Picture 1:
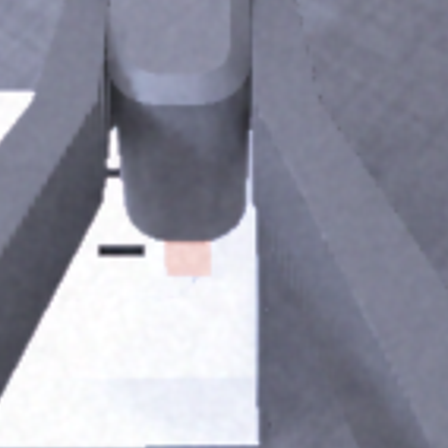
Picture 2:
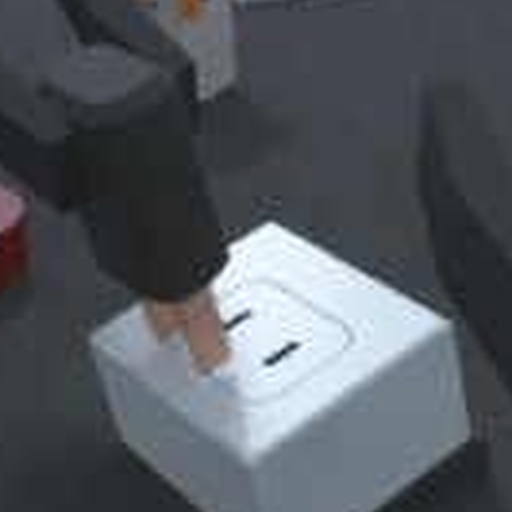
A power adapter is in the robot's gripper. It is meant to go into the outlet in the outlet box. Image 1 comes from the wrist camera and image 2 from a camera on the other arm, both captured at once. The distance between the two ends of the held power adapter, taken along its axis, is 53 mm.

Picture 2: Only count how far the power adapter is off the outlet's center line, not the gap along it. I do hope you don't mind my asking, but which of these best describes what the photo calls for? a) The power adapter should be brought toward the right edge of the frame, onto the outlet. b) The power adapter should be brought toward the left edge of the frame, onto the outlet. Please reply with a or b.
a
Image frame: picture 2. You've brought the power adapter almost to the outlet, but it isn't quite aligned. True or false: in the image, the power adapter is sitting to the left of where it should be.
True
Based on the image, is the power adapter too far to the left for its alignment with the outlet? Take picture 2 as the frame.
Yes
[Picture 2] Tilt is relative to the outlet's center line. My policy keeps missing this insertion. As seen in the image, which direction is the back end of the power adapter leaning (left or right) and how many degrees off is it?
Left, 2 degrees
